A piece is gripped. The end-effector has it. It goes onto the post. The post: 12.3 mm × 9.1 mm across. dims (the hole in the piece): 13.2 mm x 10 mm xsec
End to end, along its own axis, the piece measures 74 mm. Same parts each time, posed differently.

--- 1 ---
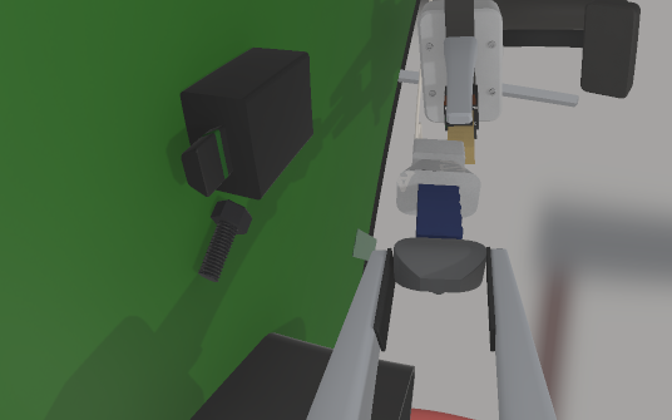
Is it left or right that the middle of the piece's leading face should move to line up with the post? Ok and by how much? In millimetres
right, 10 mm

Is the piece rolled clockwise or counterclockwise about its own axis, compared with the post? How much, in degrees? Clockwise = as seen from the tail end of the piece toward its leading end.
clockwise, 8.0°

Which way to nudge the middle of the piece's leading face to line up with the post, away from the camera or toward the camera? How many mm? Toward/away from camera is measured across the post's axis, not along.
away, 1 mm

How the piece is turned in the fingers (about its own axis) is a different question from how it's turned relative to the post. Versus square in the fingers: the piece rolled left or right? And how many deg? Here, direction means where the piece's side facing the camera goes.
right, 8.0°
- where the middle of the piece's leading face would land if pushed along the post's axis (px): x=437, y=153
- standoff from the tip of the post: 3 mm

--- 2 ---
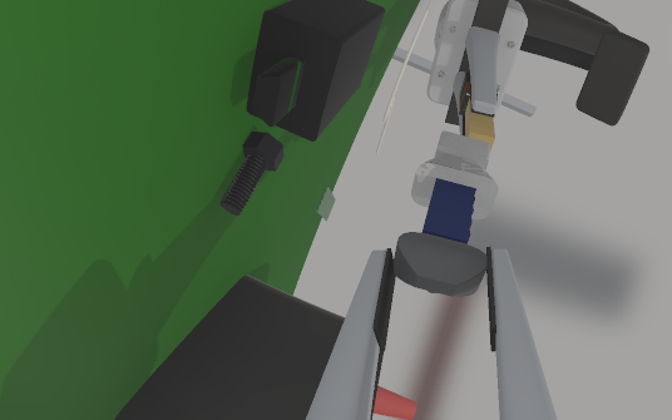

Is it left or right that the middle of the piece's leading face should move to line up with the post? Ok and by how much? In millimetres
right, 8 mm

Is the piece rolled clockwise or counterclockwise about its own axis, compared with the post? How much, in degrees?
counterclockwise, 0.4°

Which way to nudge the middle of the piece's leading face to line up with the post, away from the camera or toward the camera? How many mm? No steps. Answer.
away, 4 mm

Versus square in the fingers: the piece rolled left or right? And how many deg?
right, 16.1°
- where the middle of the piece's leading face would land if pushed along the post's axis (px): x=462, y=136
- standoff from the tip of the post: 15 mm

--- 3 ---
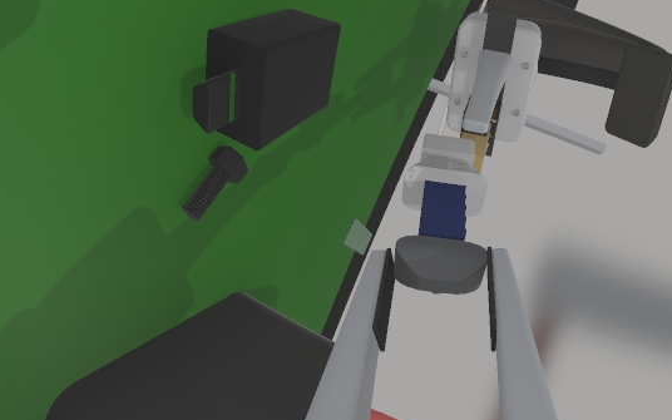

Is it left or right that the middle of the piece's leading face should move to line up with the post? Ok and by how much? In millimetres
right, 10 mm

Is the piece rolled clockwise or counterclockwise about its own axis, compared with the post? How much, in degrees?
clockwise, 2.0°

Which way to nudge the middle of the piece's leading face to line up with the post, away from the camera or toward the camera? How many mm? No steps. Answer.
away, 2 mm

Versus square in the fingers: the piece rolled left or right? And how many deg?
right, 11.5°
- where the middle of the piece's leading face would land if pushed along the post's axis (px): x=447, y=151
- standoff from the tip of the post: 2 mm

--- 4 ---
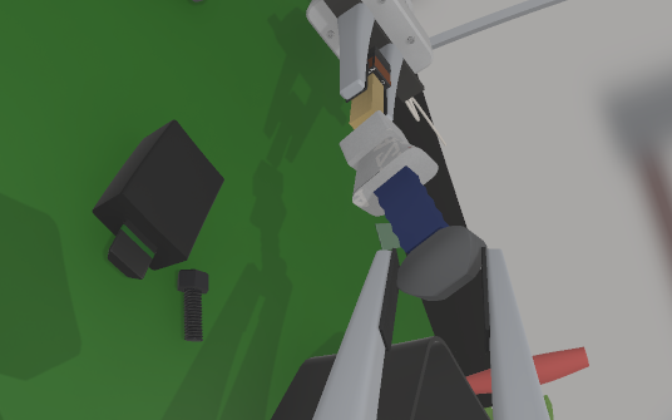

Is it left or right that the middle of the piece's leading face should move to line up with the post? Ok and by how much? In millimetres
left, 2 mm

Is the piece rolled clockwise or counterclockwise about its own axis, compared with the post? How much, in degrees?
counterclockwise, 1.1°

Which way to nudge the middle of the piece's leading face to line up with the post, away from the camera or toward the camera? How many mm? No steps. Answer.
away, 2 mm

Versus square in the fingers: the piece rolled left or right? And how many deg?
left, 25.3°
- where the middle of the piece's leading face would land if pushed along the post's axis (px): x=371, y=120
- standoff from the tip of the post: 13 mm

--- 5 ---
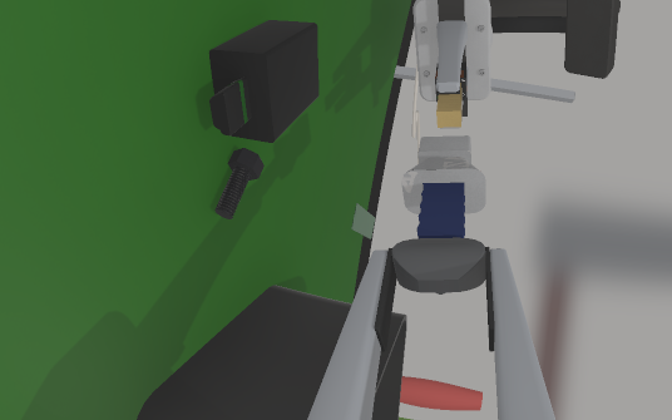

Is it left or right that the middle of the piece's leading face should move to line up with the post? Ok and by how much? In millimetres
0 mm

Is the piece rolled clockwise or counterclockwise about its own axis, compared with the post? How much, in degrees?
0.0°

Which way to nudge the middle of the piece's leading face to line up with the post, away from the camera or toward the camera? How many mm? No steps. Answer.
0 mm

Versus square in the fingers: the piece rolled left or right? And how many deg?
0.0°
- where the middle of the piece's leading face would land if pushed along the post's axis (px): x=449, y=119
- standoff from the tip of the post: 32 mm

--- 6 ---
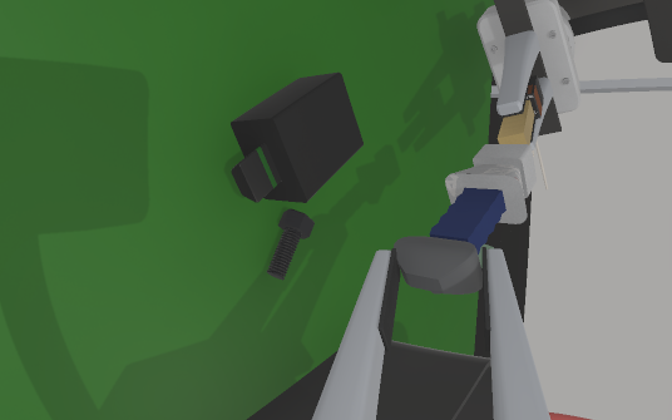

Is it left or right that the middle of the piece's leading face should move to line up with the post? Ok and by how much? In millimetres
left, 1 mm

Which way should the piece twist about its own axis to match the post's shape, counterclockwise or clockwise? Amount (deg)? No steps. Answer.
counterclockwise, 5.8°

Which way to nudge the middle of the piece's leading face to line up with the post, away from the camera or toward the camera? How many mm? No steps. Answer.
toward, 1 mm

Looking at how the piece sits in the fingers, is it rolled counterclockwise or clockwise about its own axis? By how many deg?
counterclockwise, 11.8°
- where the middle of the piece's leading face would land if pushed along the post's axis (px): x=514, y=147
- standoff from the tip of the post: 13 mm

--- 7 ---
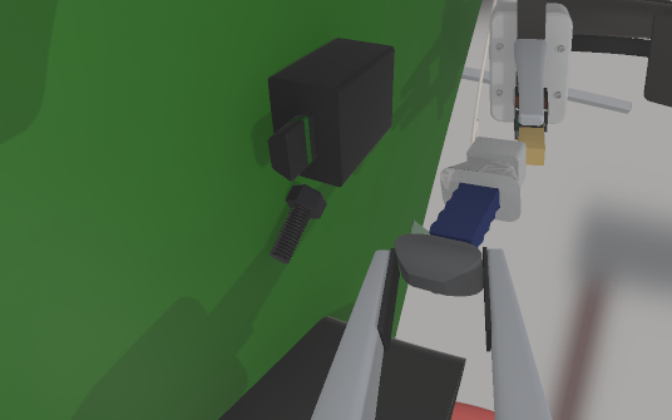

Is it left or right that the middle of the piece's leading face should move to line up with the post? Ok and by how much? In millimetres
right, 13 mm

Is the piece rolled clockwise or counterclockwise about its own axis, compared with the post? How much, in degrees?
counterclockwise, 3.1°

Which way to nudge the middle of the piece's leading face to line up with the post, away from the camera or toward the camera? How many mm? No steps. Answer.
away, 6 mm

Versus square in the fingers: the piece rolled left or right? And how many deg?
left, 3.1°
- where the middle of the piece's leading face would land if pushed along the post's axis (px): x=503, y=143
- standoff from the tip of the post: 12 mm
